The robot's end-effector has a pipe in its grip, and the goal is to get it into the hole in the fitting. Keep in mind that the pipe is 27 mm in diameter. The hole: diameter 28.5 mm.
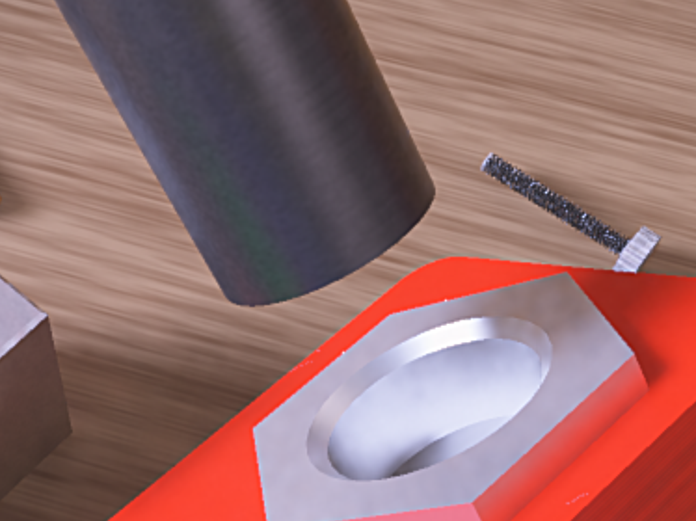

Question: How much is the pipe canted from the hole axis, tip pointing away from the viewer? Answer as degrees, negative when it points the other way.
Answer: 0
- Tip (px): (326, 237)
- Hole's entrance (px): (424, 394)
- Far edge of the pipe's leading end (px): (310, 204)
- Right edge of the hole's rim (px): (530, 340)
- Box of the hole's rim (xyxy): [320, 326, 534, 469]
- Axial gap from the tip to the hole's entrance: 24 mm
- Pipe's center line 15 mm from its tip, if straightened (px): (266, 123)
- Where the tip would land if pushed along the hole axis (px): (412, 401)
